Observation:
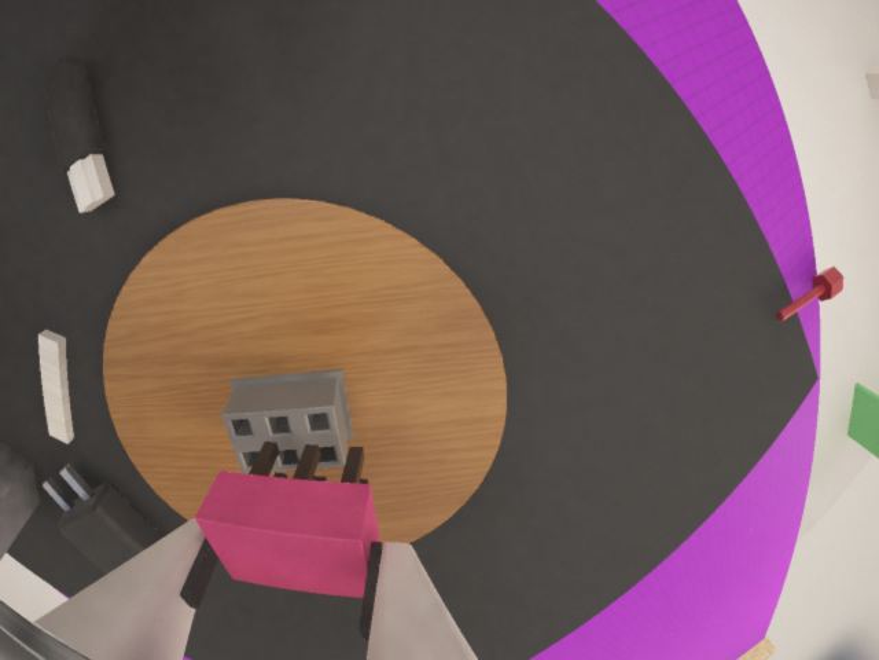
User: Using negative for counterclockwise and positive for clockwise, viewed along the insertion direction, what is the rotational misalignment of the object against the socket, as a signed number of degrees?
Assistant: +2°
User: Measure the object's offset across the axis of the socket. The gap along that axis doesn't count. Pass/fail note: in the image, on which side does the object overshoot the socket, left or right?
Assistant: Right
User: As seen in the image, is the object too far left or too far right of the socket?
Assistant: Too far right
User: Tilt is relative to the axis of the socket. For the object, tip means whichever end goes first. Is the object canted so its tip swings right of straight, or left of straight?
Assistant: Right
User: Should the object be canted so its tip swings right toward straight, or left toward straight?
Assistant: Left
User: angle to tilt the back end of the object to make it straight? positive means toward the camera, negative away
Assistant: +7°
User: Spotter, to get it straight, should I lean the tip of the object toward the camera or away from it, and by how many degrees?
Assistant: Away from the camera, 7°
